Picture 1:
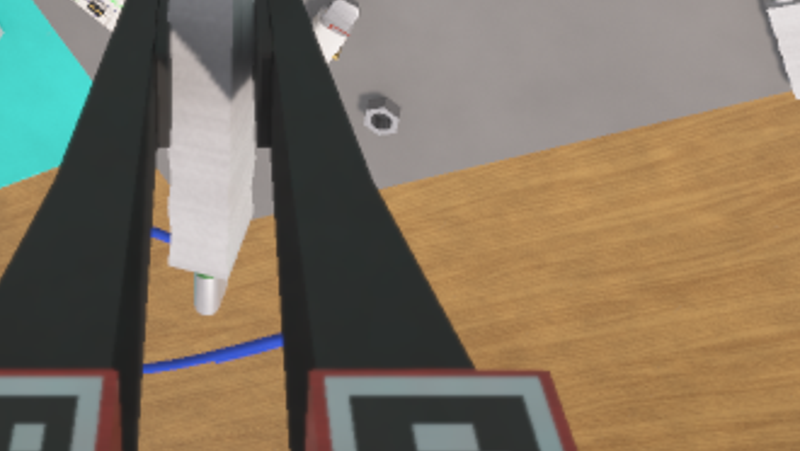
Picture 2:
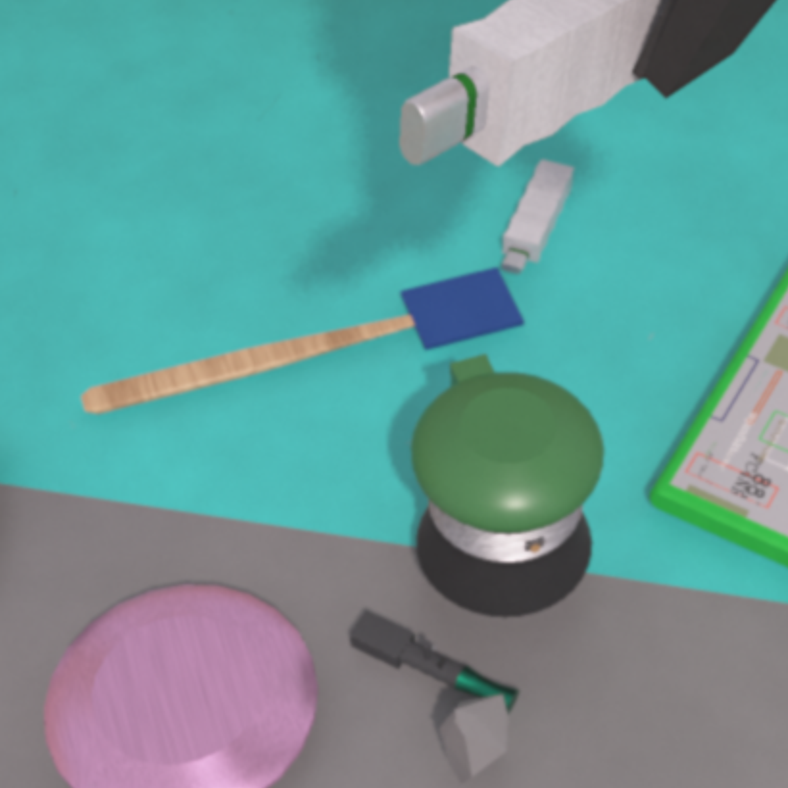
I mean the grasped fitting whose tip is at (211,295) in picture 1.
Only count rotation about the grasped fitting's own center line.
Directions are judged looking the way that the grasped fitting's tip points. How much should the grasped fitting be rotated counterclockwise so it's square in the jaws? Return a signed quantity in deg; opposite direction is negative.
17.3
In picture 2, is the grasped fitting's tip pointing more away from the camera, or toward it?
Toward
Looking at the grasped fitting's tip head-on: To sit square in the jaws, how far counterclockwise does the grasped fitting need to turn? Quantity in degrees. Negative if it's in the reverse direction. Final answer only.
-17.3
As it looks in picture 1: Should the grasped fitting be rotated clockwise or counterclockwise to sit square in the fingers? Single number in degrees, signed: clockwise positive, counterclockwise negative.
-17.3
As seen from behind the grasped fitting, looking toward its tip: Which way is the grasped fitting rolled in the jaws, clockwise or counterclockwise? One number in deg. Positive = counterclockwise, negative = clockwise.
-17.3
